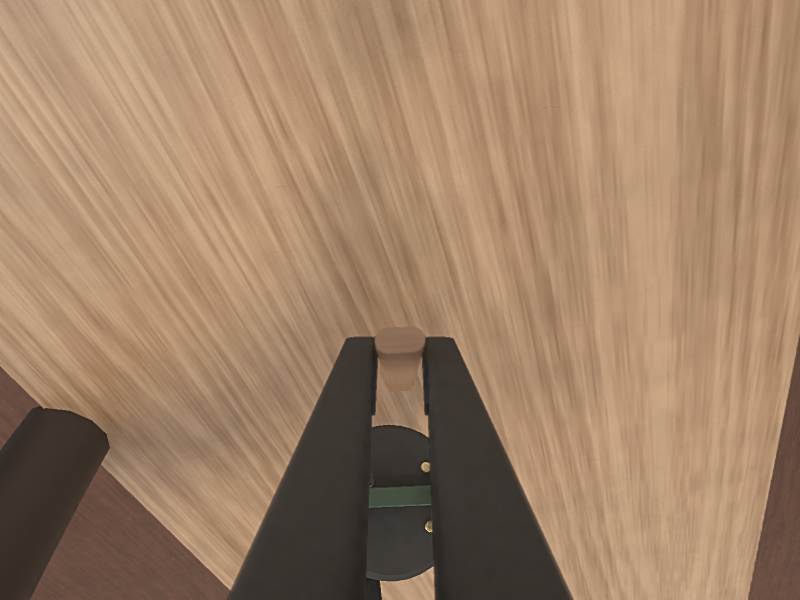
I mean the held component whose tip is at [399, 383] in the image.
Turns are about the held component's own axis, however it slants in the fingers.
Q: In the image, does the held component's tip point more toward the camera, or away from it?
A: Away
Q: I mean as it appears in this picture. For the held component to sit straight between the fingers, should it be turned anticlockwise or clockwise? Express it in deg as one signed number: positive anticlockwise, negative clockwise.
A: -3.4
